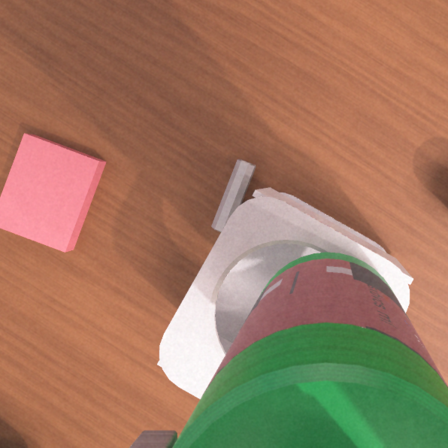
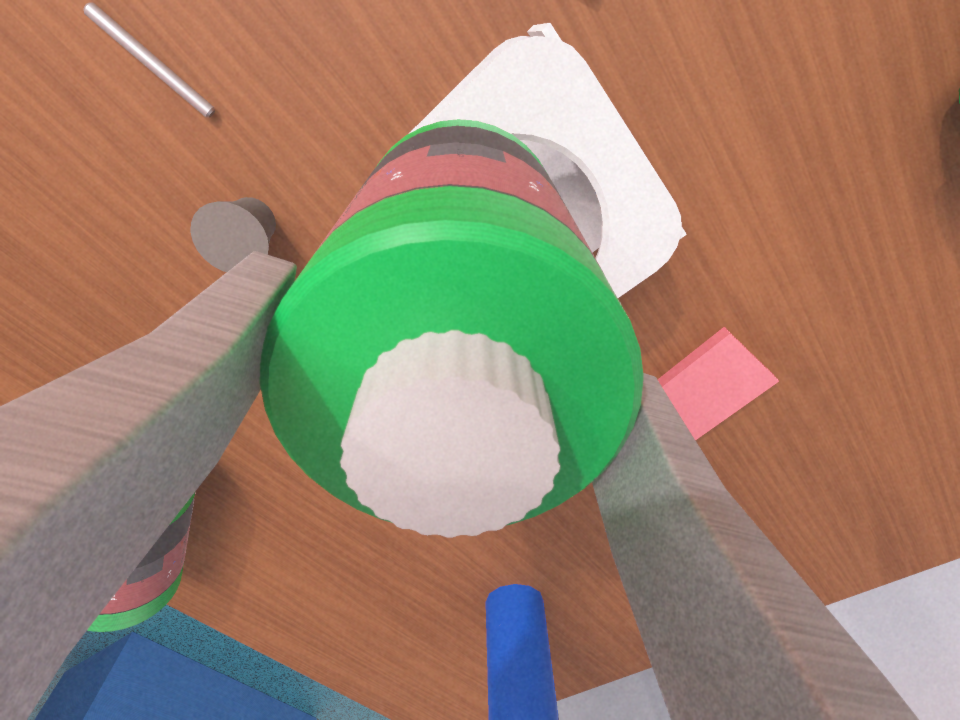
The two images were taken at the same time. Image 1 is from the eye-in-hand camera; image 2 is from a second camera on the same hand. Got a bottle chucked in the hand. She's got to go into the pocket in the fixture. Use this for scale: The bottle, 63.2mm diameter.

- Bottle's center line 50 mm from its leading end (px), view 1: [327, 389]
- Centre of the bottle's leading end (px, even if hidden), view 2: [461, 222]
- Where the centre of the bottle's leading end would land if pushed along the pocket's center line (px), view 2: [461, 219]
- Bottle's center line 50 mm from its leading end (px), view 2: [458, 286]
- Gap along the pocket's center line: 4.2 mm
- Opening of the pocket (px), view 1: [286, 317]
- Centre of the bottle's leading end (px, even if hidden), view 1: [327, 324]
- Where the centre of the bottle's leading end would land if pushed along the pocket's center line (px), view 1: [327, 320]
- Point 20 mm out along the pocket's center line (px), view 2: [514, 262]
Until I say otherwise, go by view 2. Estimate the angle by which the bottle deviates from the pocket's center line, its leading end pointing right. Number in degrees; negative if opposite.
0
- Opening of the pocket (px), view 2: [510, 240]
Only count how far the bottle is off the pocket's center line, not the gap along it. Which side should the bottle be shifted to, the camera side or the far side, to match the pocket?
The far side, 9.1 mm.
